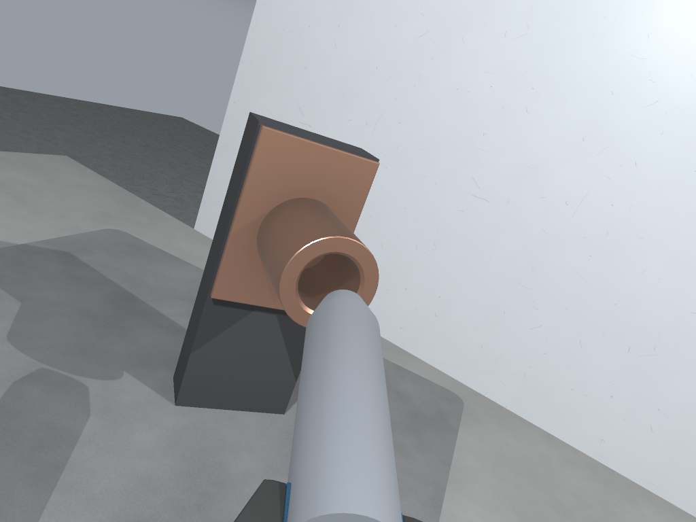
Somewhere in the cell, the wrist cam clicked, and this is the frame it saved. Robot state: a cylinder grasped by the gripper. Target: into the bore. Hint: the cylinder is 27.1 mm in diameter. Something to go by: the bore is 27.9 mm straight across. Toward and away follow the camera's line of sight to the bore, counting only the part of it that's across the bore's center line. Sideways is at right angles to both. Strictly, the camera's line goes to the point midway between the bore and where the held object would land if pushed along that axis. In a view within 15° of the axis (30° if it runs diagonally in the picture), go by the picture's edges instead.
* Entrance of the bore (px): [330, 285]
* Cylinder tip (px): [342, 309]
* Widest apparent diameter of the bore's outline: 66 px
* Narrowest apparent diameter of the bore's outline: 56 px
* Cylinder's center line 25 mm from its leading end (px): [342, 345]
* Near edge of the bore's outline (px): [314, 261]
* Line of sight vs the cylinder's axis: 30 degrees
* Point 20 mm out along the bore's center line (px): [345, 307]
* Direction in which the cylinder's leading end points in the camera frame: [0.00, -0.42, 0.91]
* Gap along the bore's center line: 18.0 mm
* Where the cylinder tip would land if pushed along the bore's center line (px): [329, 289]
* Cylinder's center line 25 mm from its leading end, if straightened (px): [364, 343]
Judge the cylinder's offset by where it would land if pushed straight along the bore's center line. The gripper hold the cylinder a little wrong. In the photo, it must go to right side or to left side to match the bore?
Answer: Right side
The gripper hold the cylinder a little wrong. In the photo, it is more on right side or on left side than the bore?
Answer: Left side
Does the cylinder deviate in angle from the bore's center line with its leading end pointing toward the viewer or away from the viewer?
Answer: Away
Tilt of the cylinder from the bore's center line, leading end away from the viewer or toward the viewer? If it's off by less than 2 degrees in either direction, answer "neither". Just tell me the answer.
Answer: Away
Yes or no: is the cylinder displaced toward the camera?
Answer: No
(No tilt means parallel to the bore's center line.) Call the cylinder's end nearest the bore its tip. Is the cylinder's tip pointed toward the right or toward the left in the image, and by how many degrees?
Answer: Toward the right, 16°
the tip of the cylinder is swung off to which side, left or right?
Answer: right
